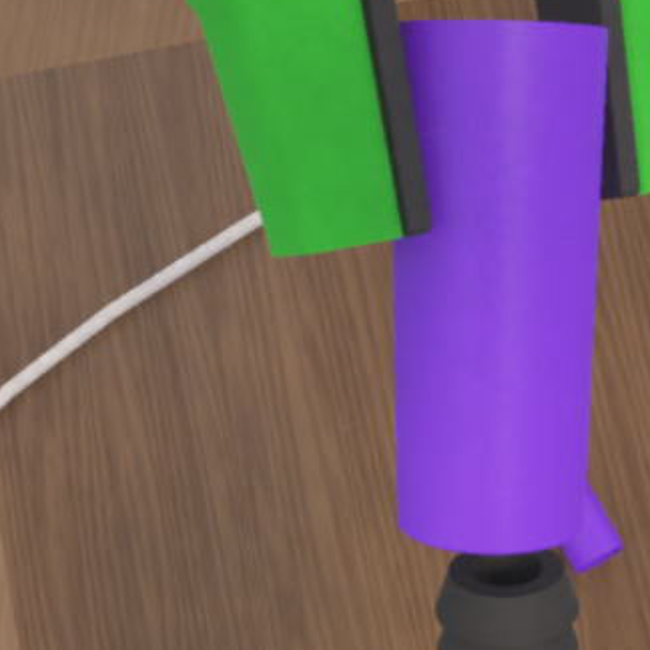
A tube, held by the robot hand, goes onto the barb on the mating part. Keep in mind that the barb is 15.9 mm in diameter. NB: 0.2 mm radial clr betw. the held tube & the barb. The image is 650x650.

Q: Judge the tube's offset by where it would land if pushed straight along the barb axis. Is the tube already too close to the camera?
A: Yes

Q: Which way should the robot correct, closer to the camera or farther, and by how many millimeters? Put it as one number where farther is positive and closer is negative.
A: +2.0 mm

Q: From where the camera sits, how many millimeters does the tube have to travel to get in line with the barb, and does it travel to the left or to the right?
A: 1.5 mm, to the right

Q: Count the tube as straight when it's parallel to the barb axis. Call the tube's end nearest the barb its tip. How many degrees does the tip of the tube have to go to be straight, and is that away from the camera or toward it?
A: 9°, away from the camera

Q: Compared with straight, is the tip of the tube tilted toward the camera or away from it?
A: The tip is tilted 9° toward the camera.

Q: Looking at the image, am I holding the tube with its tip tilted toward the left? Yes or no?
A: Yes

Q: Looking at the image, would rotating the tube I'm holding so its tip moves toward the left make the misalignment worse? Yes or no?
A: Yes
